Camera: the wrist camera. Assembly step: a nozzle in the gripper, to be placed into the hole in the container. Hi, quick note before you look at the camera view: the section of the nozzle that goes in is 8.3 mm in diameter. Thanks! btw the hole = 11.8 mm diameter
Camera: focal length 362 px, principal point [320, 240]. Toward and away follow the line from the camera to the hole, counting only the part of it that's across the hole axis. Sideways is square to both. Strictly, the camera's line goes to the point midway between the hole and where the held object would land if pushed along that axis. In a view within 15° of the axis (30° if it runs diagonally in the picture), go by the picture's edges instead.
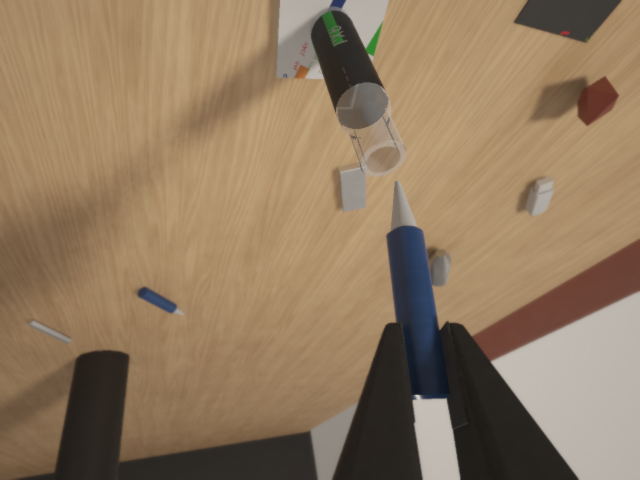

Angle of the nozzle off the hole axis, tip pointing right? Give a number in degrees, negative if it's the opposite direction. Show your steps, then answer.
Tip at [397, 182]
50 mm back along its center line: [419, 343]
If it were straight, that would be at [458, 331]
The difference has a component of 41.8 px left
At about 4.04 px/mm, that's 41.8 / 4.04 = 10.3 mm
Its rear end leans asin(10.3 / 50) = 12° that way, so its tip points right
Answer: 12

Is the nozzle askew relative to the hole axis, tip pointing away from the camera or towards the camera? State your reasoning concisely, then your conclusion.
If it were straight, the nozzle would be seen about 52° from end-on
It's seen about 58° from end-on
Its rear end leans 58 - 52 = 6° away from the camera, so its tip points towards the camera
Answer: Towards
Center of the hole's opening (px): [383, 160]
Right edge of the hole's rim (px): [399, 152]
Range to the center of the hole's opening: 12.7 cm
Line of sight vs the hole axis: 48°
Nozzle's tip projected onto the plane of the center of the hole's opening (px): [387, 158]
